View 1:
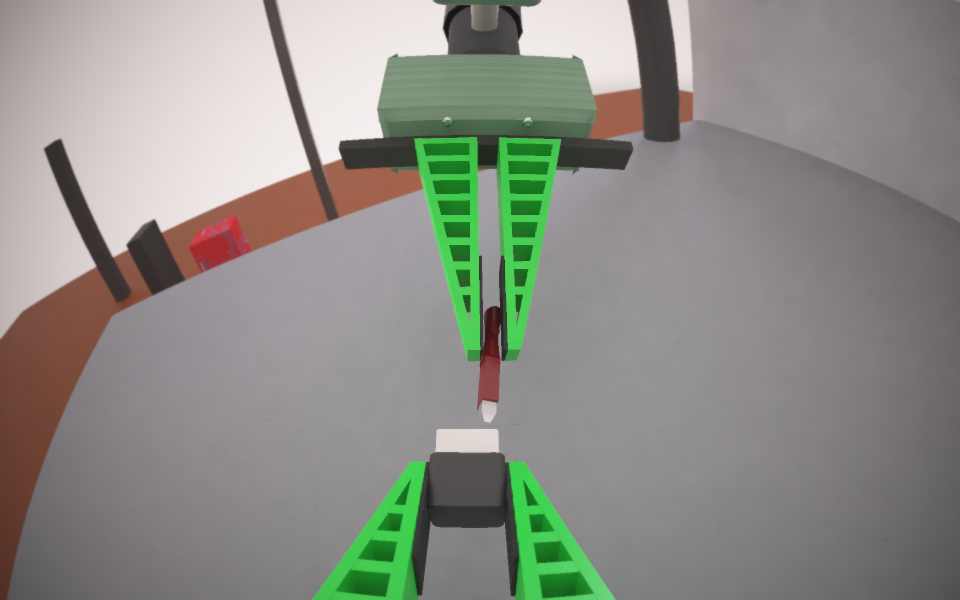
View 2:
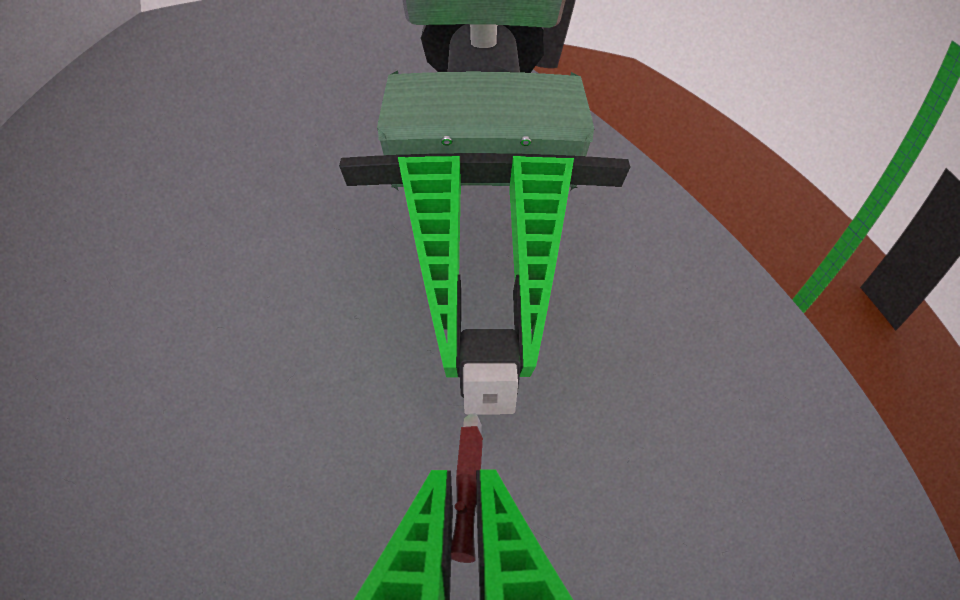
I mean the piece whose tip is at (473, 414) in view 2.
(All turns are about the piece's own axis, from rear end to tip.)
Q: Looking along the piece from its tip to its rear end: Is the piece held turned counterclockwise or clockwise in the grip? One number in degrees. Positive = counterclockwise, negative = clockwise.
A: -15
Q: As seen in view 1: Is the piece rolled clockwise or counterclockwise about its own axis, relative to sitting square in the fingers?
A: clockwise
